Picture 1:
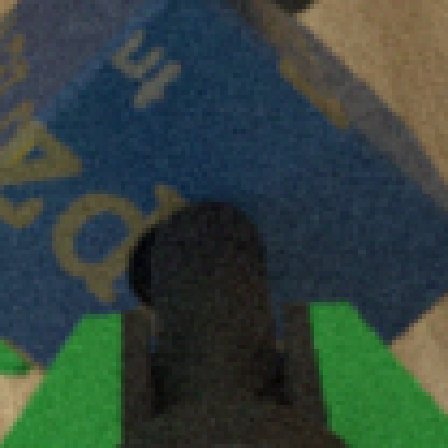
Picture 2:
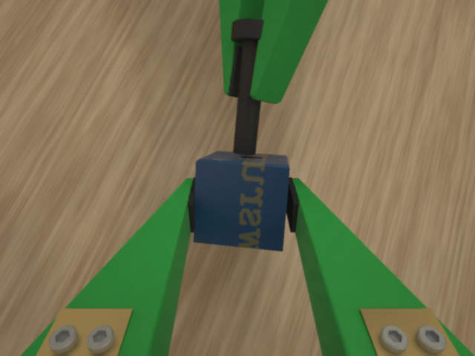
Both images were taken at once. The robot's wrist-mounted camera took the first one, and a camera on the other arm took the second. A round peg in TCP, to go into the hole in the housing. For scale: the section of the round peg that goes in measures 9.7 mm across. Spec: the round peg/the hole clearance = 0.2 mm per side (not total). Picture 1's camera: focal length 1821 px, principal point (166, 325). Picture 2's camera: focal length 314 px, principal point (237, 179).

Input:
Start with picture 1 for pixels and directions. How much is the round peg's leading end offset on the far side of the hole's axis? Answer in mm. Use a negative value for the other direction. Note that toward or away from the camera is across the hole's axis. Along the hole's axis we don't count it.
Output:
-1.6
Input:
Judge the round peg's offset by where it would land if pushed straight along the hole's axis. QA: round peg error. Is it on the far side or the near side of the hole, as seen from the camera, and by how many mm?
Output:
Near side, 1.6 mm
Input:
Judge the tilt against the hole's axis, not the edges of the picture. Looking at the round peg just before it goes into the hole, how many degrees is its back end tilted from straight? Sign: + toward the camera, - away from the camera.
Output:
+3°
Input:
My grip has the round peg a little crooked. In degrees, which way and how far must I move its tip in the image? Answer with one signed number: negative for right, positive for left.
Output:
5°
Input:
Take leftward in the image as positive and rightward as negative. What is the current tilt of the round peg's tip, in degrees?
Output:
-5°
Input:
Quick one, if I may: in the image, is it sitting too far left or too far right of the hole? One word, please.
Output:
right
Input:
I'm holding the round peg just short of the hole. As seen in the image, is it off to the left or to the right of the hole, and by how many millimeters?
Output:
To the right, 2.4 mm
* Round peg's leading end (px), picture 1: (207, 252)
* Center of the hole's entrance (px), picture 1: (183, 267)
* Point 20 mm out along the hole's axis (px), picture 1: (214, 378)
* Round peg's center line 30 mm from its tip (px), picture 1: (221, 421)
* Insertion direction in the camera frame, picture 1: [-0.11, -0.46, 0.88]
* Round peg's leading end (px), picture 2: (244, 152)
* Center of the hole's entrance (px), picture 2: (250, 157)
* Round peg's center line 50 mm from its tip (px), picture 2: (256, 25)
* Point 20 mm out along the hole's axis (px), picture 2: (253, 109)
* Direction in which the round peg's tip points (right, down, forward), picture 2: [-0.09, 0.96, 0.28]
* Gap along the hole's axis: 1.8 mm
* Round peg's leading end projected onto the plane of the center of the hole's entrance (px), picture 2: (244, 156)
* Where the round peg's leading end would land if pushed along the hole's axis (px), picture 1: (205, 244)
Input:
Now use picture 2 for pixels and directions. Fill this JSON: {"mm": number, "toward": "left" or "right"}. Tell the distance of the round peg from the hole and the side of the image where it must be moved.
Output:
{"mm": 2.9, "toward": "right"}
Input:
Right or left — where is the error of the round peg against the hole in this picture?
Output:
Left
